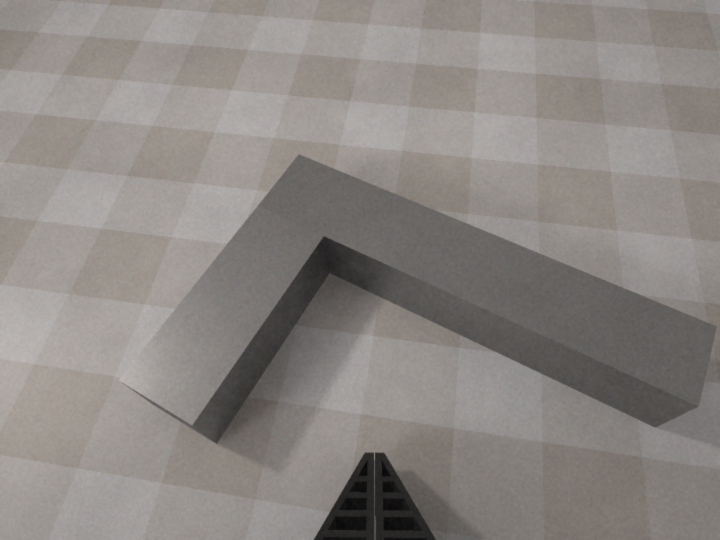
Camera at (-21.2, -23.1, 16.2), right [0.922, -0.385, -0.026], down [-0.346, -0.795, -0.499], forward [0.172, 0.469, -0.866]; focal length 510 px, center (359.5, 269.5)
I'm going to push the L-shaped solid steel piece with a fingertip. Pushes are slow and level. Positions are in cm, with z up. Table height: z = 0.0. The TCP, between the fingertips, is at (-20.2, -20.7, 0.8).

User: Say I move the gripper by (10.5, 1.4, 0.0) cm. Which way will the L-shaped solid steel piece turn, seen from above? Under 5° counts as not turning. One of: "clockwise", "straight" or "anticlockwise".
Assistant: anticlockwise
